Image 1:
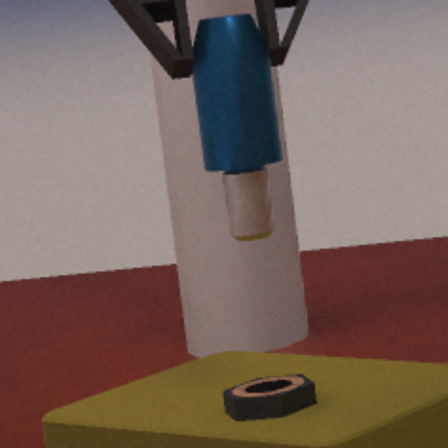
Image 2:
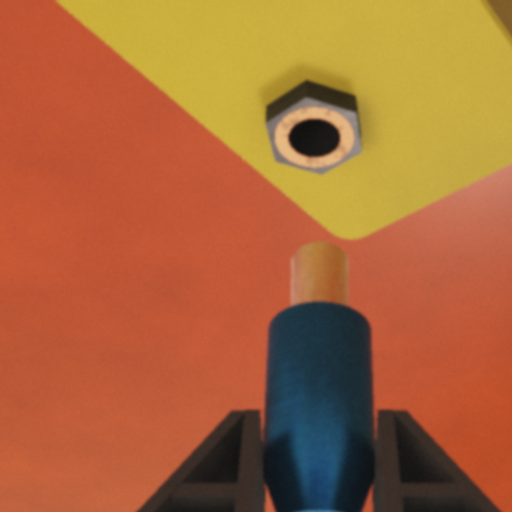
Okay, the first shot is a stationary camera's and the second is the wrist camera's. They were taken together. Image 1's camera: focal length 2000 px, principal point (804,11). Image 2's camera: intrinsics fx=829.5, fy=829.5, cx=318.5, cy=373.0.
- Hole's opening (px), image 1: (268,386)
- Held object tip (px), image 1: (253,238)
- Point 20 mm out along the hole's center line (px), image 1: (255,281)
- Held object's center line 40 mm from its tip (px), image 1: (226,27)
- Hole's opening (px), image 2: (314,138)
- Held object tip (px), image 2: (320,254)
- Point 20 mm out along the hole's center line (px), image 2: (314,230)
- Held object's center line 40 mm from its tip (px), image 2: (318,509)
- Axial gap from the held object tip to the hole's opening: 27.6 mm
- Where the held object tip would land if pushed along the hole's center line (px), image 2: (320,121)
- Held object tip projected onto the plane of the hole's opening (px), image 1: (271,381)
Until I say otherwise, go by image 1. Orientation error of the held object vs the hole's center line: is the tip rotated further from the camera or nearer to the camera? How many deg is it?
Nearer, 1.5°
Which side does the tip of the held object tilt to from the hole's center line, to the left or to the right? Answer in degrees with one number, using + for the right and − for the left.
0.4
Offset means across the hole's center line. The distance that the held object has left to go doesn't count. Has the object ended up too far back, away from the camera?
Yes
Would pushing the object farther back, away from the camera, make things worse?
Yes
